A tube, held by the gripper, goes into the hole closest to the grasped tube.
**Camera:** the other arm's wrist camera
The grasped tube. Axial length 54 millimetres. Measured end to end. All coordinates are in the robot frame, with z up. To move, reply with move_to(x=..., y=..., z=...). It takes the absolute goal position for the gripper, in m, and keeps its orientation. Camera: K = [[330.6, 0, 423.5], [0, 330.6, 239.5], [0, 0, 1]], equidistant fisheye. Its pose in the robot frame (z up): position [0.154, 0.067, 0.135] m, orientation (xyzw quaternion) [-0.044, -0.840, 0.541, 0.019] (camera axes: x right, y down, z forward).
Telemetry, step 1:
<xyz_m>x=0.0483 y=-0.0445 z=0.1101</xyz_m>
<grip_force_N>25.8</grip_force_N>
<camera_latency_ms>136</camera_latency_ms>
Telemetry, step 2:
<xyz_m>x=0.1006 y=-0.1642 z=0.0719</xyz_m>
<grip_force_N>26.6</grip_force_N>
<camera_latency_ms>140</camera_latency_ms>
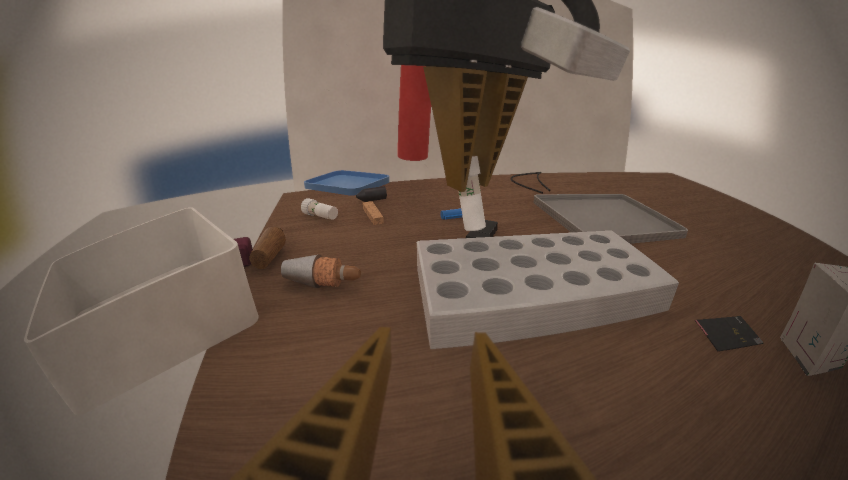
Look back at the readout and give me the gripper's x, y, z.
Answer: x=0.1006 y=-0.1642 z=0.0719
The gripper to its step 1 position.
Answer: move_to(x=0.0483, y=-0.0445, z=0.1101)
